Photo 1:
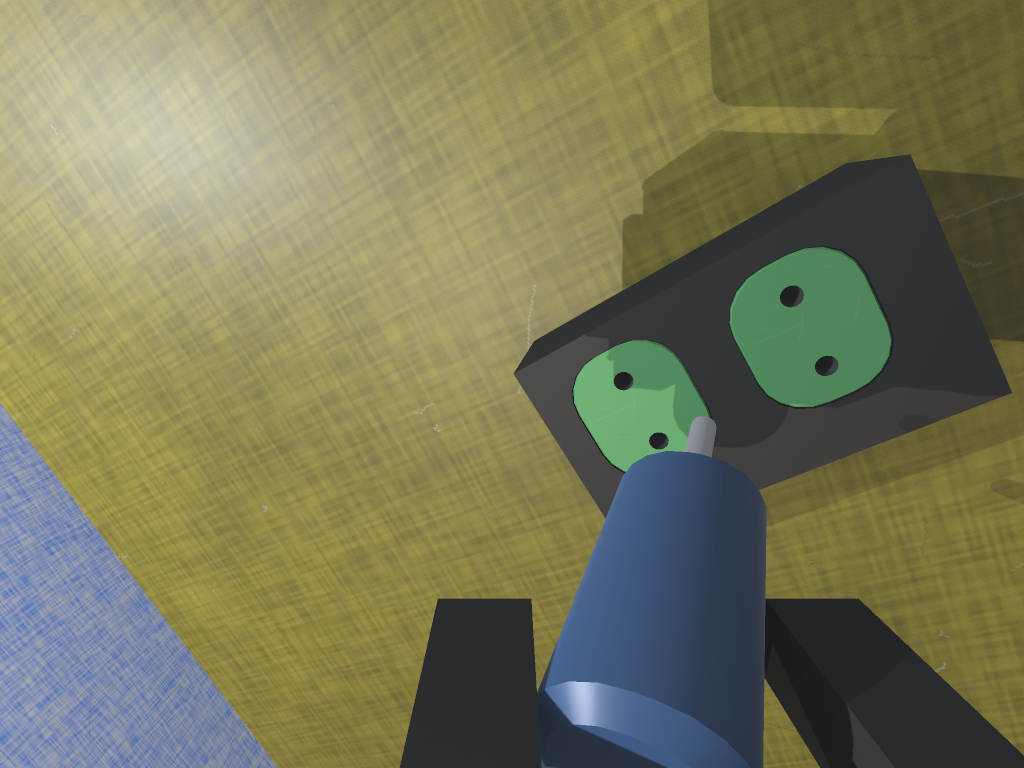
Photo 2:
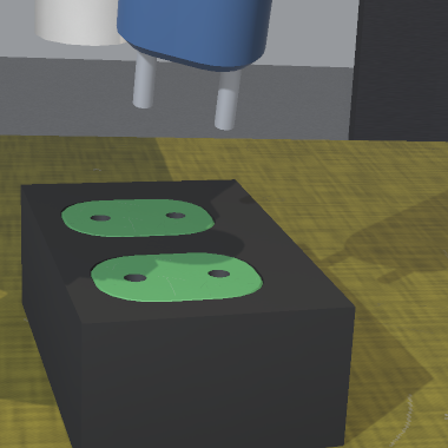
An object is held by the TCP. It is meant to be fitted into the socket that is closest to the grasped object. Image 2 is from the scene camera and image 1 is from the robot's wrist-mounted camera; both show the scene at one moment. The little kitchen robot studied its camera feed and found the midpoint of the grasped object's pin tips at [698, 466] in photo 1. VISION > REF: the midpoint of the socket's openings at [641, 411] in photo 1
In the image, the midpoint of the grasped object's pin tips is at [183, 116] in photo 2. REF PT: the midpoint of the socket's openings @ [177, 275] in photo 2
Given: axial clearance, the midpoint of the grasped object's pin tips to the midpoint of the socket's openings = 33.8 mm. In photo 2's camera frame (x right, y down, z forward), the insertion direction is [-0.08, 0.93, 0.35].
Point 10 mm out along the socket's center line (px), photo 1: [642, 427]
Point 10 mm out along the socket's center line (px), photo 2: [178, 233]
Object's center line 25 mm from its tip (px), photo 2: [194, 11]
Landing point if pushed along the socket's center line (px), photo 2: [178, 260]
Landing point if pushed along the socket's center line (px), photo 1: [681, 402]
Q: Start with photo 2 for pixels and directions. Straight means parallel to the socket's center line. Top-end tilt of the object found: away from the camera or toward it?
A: The top end is tilted 14.0° toward the camera.
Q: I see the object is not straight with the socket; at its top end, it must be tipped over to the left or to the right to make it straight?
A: It must be tipped to the left.
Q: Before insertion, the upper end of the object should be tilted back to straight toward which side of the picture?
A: Left
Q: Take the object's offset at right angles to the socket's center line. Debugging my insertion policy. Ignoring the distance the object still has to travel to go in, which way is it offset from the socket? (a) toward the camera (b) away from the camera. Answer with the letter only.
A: b
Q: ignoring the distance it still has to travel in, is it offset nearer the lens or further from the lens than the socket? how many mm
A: further from the lens, 10.3 mm
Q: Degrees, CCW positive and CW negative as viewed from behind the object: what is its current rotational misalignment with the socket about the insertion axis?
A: -31.9°
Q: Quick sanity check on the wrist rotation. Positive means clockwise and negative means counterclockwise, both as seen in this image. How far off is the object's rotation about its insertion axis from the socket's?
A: 31.9°
